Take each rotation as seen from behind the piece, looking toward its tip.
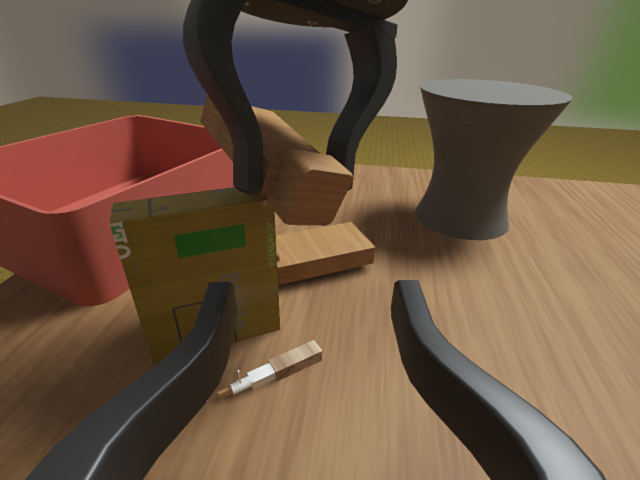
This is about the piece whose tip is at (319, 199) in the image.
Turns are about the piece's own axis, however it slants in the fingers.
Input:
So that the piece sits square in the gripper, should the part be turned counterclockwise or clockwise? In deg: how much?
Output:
Clockwise, 7°
